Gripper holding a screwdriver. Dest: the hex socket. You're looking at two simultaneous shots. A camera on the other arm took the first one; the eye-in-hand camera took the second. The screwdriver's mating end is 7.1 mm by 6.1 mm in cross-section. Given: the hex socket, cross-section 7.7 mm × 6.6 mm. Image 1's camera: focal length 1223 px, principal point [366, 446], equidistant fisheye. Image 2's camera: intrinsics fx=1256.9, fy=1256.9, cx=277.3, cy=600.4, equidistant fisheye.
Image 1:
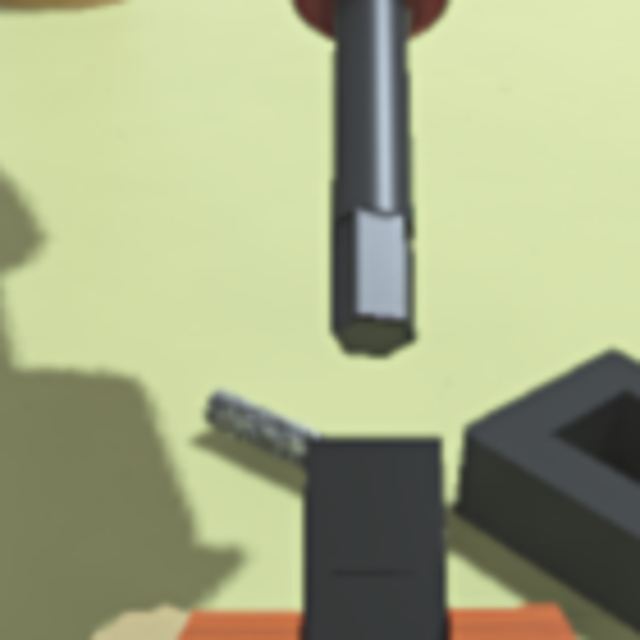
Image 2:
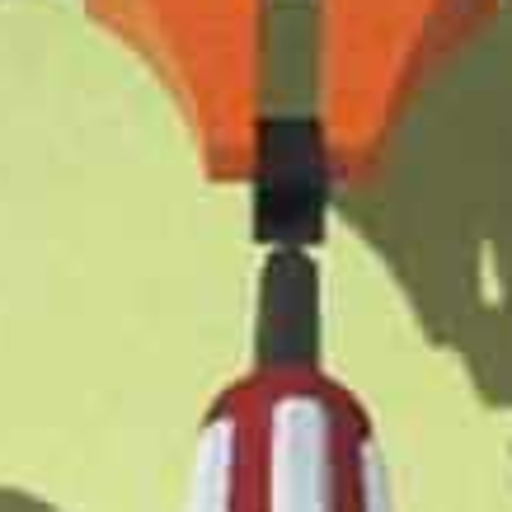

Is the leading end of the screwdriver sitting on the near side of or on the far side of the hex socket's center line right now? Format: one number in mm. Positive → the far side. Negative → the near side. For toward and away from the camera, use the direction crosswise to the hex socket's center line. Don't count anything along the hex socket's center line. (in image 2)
3
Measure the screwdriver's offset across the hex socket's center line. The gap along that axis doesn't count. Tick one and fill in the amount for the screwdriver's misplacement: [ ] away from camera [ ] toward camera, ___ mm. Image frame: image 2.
Away from camera, 3 mm
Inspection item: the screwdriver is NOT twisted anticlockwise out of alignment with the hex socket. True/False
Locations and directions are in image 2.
True
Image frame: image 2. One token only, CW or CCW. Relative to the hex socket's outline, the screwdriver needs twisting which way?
CCW
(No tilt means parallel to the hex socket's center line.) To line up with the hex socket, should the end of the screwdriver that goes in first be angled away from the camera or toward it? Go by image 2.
away
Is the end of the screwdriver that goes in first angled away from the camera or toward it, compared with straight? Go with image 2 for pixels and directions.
toward
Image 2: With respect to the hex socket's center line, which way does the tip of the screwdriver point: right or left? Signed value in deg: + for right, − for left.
0
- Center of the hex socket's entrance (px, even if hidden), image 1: [373, 467]
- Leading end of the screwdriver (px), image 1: [373, 340]
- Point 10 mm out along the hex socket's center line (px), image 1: [372, 342]
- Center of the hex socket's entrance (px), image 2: [289, 206]
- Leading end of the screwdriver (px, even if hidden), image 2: [288, 267]
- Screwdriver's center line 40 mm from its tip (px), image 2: [286, 447]
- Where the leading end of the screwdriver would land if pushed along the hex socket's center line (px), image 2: [288, 232]
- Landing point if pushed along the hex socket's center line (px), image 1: [374, 486]
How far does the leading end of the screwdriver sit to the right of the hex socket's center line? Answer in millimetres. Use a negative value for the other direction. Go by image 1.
0
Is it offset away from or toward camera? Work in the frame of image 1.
Away
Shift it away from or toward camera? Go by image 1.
Toward
